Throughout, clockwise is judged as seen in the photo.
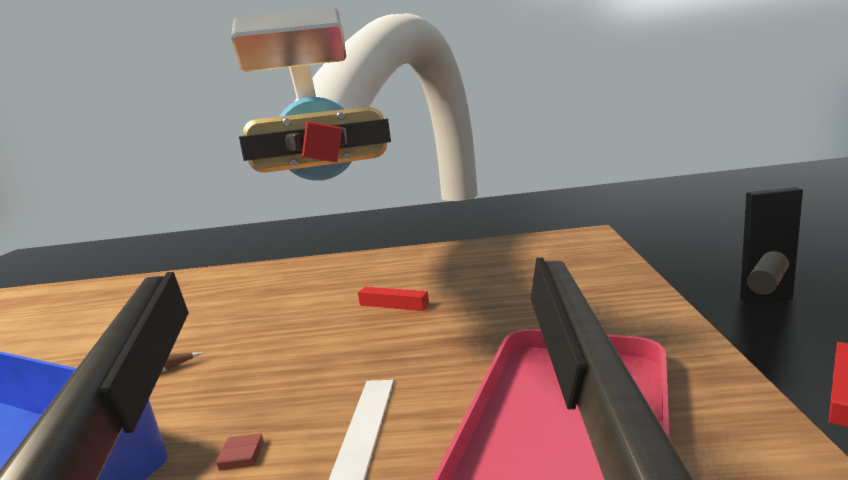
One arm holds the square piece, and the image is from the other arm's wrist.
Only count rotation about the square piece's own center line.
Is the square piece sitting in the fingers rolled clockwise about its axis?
Yes
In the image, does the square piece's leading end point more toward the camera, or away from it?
Toward
